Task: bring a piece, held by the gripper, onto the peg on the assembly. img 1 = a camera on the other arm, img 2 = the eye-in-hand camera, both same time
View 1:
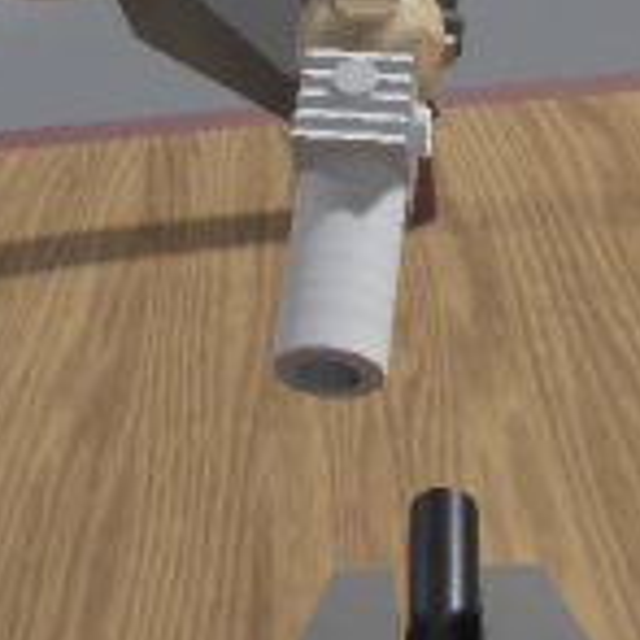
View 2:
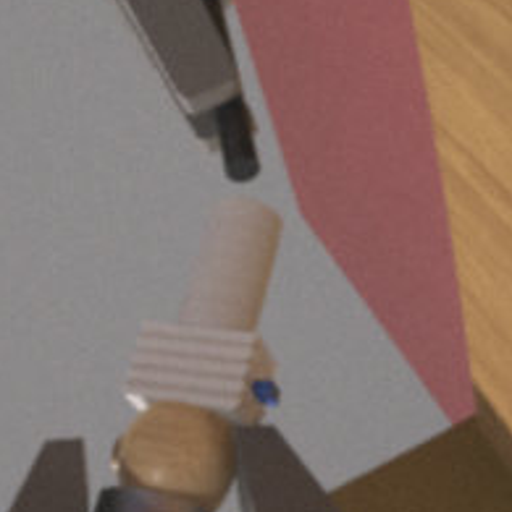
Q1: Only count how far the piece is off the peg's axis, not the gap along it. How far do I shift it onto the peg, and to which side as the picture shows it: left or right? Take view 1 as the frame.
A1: 10.3 mm to the right
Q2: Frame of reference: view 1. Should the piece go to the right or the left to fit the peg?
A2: It should go to the right.
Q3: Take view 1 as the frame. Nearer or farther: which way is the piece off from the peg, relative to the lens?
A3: Farther
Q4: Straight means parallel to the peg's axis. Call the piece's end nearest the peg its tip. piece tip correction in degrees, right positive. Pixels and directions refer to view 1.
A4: 4
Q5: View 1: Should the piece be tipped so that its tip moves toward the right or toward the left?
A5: Its tip should move toward the right.
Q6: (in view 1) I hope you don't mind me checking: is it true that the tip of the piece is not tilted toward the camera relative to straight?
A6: Yes
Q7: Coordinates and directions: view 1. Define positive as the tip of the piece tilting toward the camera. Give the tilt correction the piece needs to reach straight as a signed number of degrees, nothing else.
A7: 25
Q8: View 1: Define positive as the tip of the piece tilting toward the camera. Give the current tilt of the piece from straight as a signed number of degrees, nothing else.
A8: -25
